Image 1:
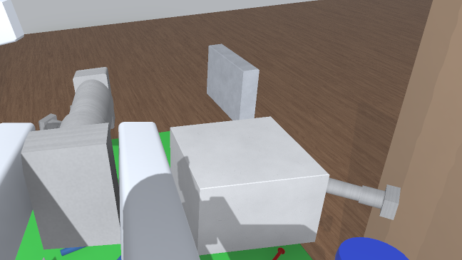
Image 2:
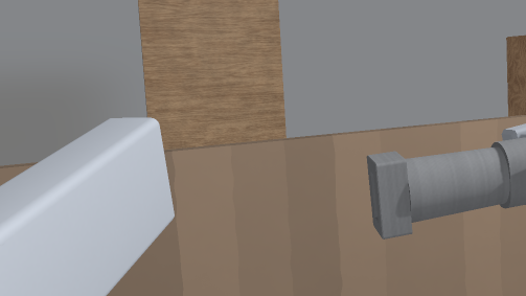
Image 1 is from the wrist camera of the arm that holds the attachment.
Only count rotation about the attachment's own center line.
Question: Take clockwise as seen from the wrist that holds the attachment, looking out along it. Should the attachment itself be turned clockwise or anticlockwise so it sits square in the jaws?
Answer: clockwise
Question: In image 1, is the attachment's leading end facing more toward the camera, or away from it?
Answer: away
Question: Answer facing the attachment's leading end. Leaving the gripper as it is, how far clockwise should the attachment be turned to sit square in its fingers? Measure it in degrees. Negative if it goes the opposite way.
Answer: -8
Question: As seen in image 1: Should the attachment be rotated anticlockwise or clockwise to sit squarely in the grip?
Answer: clockwise
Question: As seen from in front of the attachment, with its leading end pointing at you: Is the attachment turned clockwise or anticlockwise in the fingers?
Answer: clockwise
